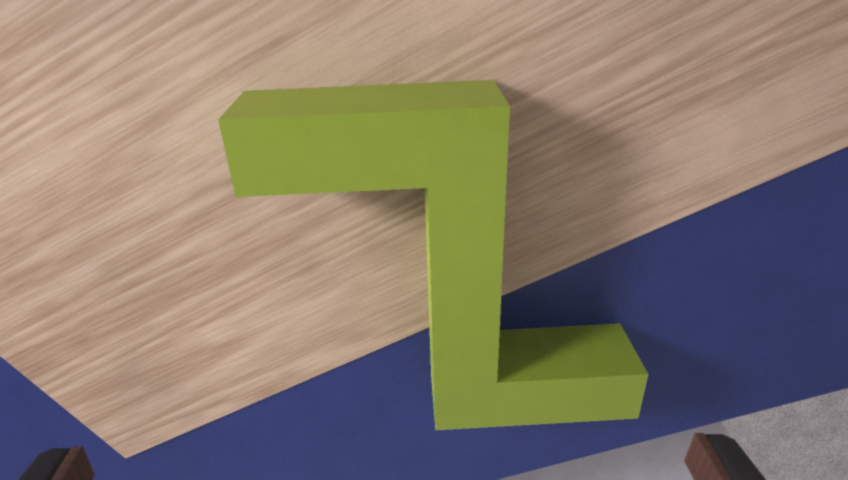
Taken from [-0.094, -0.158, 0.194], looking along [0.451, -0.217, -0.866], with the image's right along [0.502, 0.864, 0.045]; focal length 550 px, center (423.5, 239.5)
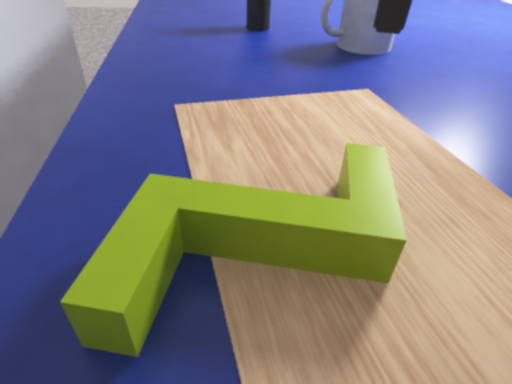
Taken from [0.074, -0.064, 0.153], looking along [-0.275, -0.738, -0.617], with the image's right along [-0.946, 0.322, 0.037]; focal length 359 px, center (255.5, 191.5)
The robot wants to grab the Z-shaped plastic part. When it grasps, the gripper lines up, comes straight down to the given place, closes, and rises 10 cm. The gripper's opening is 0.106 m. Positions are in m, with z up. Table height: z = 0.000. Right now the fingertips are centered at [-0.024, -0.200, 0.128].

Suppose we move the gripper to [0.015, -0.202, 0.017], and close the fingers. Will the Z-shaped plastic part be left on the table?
No.
